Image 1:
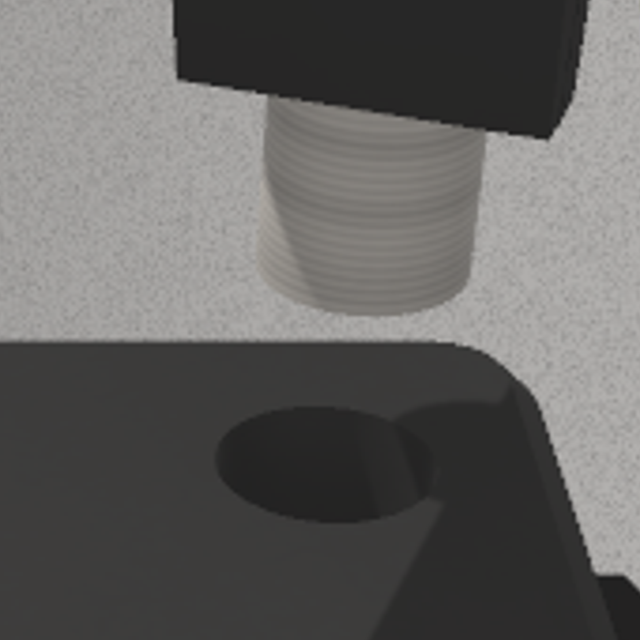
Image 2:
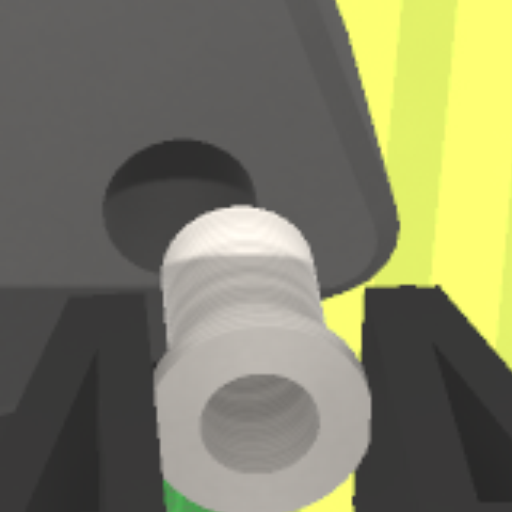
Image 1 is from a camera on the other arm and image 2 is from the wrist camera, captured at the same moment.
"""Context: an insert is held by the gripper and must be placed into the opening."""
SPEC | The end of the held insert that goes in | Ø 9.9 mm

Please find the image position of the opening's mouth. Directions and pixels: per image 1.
(325, 463)
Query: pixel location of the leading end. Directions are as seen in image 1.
(362, 264)
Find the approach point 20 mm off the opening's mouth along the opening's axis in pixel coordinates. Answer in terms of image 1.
(364, 65)
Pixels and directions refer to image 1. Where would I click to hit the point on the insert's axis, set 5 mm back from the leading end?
(372, 165)
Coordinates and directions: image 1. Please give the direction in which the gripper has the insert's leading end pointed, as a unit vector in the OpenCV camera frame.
[0.01, 0.79, 0.61]
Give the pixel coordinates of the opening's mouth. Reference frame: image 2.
(179, 209)
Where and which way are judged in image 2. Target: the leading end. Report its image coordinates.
(237, 274)
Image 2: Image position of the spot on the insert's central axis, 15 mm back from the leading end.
(255, 398)
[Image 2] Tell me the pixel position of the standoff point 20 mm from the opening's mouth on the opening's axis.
(199, 365)
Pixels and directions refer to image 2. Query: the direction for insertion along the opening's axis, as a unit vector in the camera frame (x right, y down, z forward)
[-0.02, -0.56, 0.83]
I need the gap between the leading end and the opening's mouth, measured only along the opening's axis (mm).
9 mm
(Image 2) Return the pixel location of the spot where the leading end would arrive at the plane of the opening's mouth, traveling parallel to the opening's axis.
(227, 208)
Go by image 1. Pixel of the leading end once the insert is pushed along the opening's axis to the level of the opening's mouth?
(345, 430)
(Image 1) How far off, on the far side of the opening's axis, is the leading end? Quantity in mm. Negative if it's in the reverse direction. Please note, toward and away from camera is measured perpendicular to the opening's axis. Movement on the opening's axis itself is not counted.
3
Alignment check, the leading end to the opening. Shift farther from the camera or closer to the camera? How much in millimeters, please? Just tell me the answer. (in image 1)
Closer, 3 mm
